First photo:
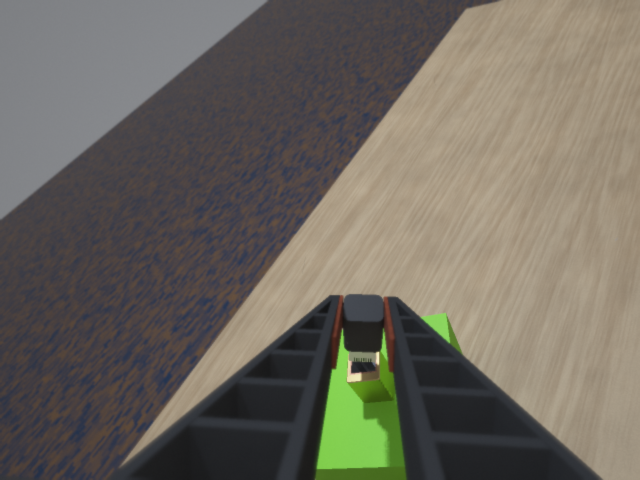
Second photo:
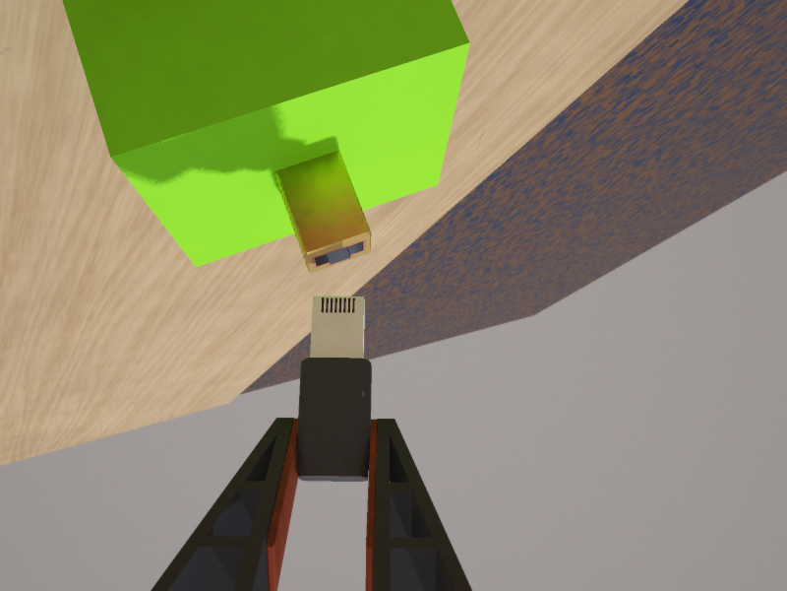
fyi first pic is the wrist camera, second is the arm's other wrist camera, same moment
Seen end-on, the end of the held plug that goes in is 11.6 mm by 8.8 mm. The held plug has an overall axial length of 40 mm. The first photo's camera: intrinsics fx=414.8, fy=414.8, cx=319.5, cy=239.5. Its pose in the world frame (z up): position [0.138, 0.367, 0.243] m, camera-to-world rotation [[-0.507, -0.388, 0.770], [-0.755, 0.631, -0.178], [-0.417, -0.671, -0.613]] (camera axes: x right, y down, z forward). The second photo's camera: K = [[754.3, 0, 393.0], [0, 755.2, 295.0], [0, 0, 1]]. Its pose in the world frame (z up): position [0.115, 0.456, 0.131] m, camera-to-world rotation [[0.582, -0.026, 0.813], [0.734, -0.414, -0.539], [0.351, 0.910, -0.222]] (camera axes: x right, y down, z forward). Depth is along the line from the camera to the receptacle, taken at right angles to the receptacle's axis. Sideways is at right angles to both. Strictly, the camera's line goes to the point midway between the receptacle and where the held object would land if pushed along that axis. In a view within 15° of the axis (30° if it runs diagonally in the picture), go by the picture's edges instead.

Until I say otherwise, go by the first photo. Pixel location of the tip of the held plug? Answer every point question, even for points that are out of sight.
(362, 354)
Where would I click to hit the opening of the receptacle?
(363, 365)
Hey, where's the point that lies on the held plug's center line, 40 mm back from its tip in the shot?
(363, 307)
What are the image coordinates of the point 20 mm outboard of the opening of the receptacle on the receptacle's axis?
(346, 342)
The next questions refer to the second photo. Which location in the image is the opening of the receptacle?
(339, 254)
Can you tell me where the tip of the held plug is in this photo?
(339, 300)
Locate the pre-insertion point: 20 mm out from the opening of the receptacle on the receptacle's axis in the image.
(368, 332)
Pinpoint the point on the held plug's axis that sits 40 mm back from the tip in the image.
(333, 478)
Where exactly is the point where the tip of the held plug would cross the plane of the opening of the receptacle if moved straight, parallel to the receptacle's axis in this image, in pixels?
(323, 257)
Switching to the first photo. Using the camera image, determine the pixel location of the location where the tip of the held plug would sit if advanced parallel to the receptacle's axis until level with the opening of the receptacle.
(371, 366)
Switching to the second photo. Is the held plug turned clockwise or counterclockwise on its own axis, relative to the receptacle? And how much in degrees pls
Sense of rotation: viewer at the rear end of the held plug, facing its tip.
0°
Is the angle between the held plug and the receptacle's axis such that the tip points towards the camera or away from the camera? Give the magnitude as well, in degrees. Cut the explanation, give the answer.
Away, 7°
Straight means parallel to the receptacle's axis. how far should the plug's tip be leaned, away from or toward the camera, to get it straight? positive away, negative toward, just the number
-7°
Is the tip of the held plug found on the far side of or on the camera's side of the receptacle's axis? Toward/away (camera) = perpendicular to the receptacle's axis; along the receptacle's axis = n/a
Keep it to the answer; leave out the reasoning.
Camera's side
